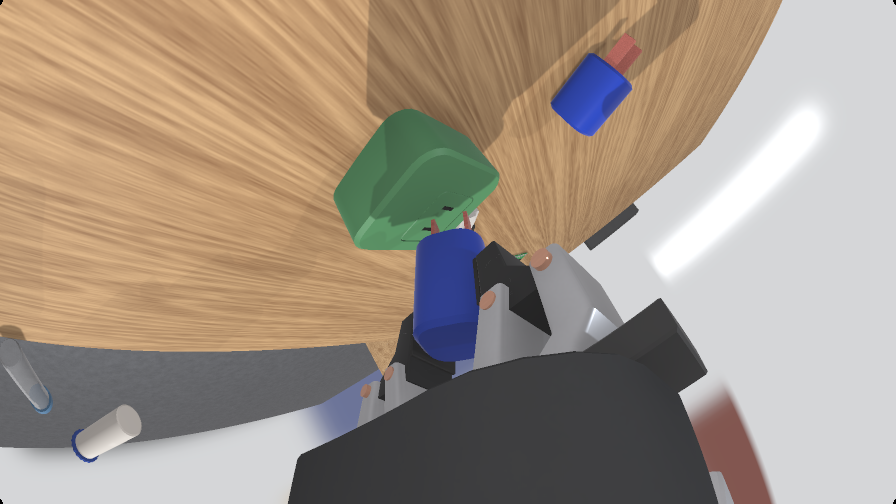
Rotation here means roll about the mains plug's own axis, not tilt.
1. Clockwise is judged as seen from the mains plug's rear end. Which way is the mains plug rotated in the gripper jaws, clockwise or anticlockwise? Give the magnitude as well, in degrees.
32° clockwise
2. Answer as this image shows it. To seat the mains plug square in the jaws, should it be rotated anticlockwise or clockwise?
anticlockwise
